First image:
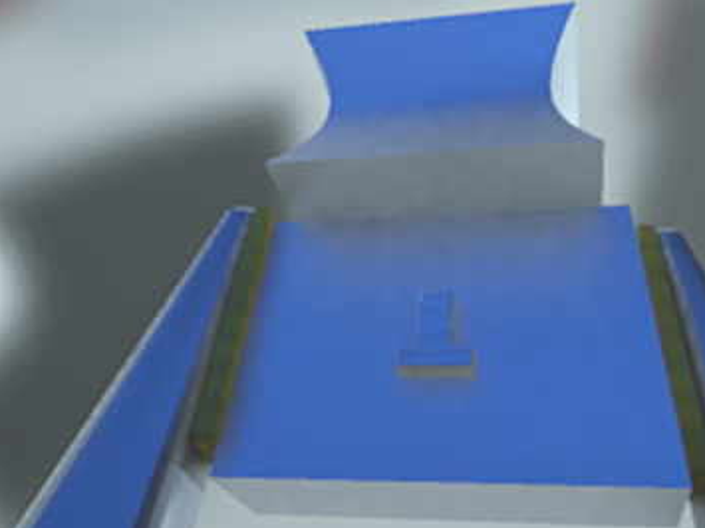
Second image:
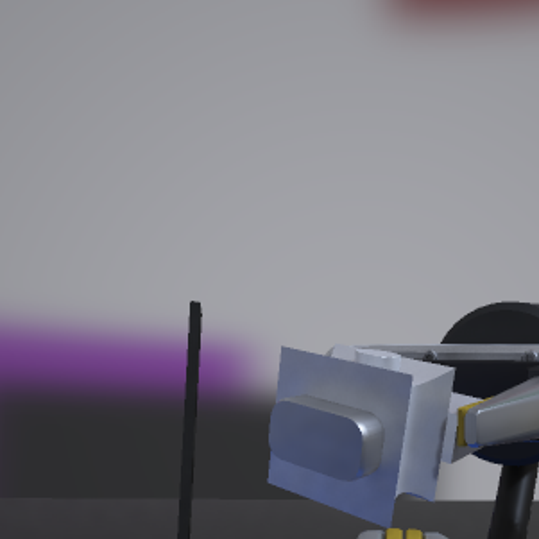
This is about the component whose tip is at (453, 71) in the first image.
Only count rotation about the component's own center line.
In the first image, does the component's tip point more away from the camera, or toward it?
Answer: Away
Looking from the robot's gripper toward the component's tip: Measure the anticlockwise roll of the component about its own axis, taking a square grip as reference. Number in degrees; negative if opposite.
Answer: 10
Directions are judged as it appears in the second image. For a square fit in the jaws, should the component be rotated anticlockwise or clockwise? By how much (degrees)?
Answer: Anticlockwise, 10°
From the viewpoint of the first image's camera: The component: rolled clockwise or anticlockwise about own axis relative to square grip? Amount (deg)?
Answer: Anticlockwise, 10°
